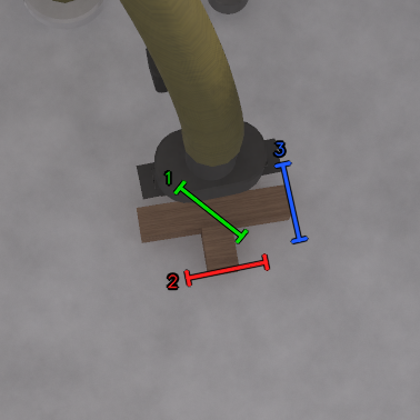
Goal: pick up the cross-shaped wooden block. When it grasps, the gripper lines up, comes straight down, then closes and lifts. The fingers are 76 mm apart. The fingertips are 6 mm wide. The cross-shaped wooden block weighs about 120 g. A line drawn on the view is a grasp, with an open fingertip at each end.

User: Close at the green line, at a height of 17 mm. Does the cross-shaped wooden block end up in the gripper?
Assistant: Yes.
